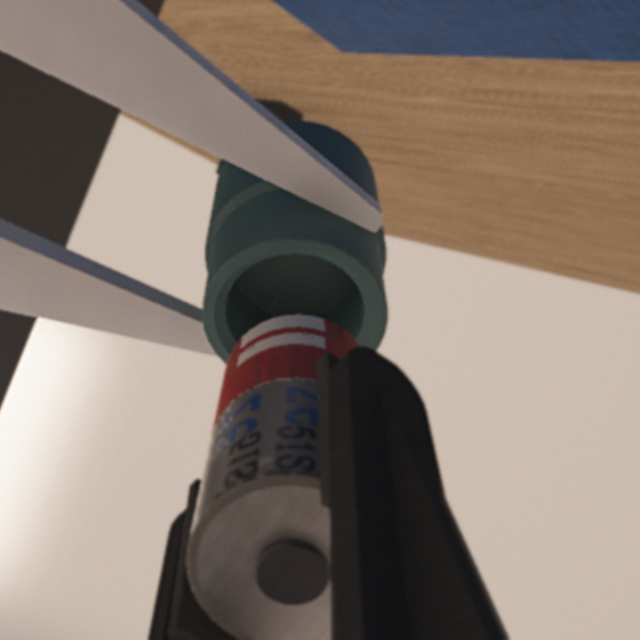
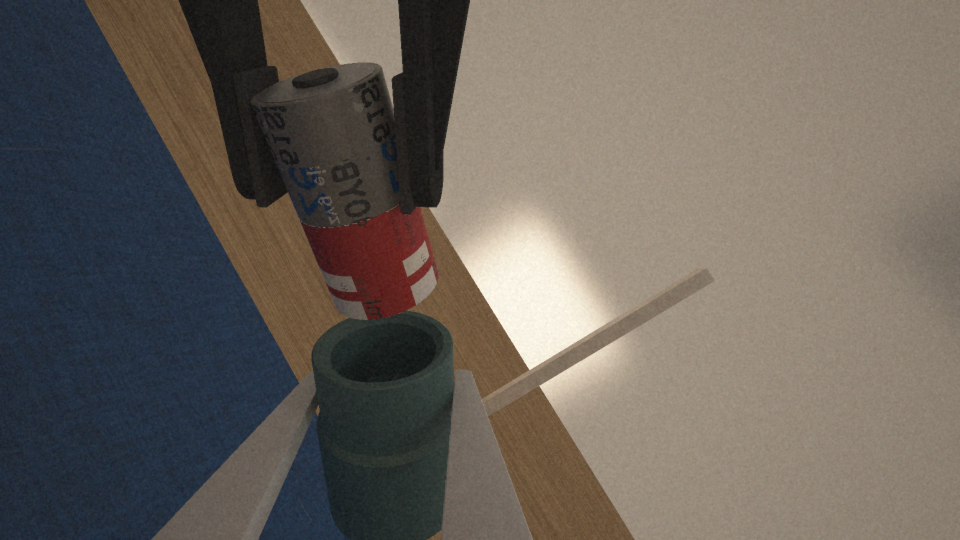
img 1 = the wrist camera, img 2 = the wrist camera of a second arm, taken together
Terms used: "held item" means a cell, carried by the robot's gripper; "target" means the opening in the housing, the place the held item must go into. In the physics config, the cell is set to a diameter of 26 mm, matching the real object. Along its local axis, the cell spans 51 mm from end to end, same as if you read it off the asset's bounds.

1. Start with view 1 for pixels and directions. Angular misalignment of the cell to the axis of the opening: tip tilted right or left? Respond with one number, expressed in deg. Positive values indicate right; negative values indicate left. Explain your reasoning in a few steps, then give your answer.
Tip at [298, 382]
50 mm back along its center line: [292, 568]
If it were straight, that would be at [297, 635]
The difference has a component of 5.3 px left
At about 8.07 px/mm, that's 5.3 / 8.07 = 0.7 mm
Its rear end leans asin(0.7 / 50) = 1° that way, so its tip points right
Answer: 1
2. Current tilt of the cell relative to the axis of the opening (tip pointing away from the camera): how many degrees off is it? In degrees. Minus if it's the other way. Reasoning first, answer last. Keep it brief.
Tip at [298, 382]
50 mm back along its center line: [292, 568]
If it were straight, that would be at [297, 635]
The difference has a component of 58.0 px towards the camera
At about 5.29 px/mm, that's 58.0 / 5.29 = 11.0 mm
Its rear end leans asin(11.0 / 50) = 13° that way, so its tip points away from the camera
Answer: 13
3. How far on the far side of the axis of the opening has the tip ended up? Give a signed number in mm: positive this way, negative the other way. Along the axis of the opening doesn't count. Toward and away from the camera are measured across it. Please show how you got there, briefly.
View 1: tip at [298, 382], opening at [294, 319]
View 2: tip at [387, 286], opening at [383, 344]
Let g be the gap along the axis, d the offset away from view 1's camera, and s the offset to the right in view 1
s ≈ 0.7 mm
In view 1 it looks 11.1 mm out along the axis: 0.58 g + 0.82 d = 11.1
In view 2 it looks 13.8 mm out along the axis: 0.83 g + 0.18 d + 0.52 s = 13.8
Solving: g = 15.7 mm, d = 2.5 mm
Answer: 2.5
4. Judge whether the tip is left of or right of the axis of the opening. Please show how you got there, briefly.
Tip at [298, 382], opening at [294, 319]
Gap along the axis ≈ 15.5 mm
Pushed straight in, it lands at [298, 330]
Its miss has a component of 3.8 px right
Scale that way ≈ 5.28 px/mm
Offset = 3.8 / 5.28 = 0.7 mm
Answer: right
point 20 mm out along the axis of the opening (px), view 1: [293, 387]
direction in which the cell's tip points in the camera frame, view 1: [0.05, -0.30, 0.95]
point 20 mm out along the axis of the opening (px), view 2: [376, 273]
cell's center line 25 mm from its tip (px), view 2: [355, 195]
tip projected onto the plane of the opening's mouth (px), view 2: [391, 340]
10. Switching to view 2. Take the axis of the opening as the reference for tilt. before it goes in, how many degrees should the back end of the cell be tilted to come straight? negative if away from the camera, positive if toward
-5°
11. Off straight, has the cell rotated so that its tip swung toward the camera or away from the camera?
Away from the camera
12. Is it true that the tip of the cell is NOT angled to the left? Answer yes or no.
yes
